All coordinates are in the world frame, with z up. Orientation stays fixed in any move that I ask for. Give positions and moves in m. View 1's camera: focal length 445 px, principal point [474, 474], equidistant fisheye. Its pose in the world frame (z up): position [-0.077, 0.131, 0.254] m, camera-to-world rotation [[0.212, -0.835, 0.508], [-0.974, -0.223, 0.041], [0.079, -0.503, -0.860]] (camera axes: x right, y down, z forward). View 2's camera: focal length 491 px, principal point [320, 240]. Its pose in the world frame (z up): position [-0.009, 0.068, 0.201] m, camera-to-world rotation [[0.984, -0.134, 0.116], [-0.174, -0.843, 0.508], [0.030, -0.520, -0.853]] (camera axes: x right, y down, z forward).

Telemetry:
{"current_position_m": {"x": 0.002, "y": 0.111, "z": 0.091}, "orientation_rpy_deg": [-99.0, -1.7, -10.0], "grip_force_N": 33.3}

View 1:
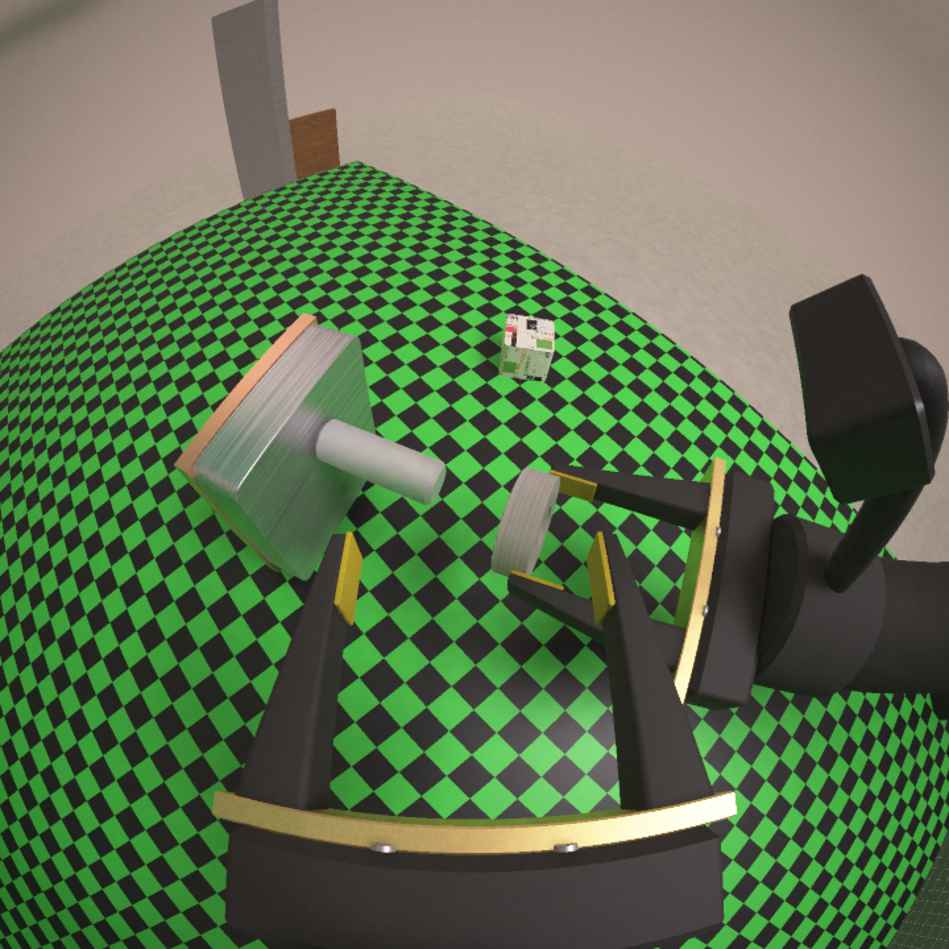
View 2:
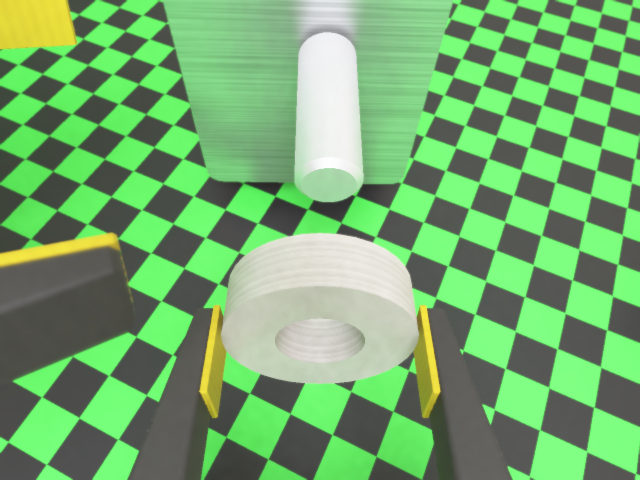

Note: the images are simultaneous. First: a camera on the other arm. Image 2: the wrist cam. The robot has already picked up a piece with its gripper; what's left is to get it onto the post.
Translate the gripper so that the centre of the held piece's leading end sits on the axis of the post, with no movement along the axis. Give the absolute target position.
{"x": 0.005, "y": 0.111, "z": 0.090}
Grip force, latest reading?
33.3 N
